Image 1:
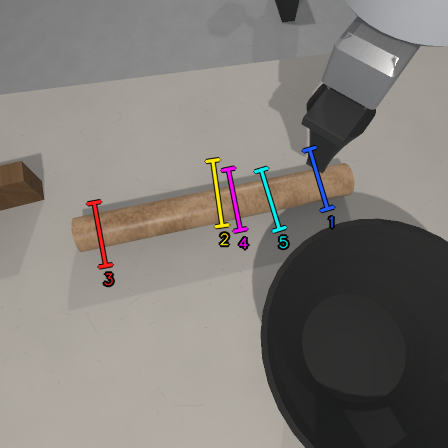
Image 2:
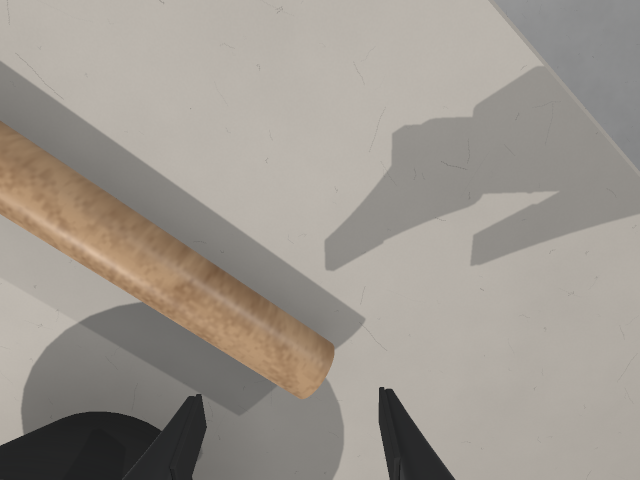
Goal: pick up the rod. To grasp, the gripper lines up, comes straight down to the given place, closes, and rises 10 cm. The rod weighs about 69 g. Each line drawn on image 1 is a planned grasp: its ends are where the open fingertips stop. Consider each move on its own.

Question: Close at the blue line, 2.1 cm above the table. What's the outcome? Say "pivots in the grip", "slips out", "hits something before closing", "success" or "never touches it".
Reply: slips out

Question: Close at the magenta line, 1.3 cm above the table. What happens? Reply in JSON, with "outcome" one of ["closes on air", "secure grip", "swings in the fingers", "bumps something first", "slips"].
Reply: {"outcome": "secure grip"}

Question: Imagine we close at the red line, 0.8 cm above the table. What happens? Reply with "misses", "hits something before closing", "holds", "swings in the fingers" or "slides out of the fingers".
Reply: holds
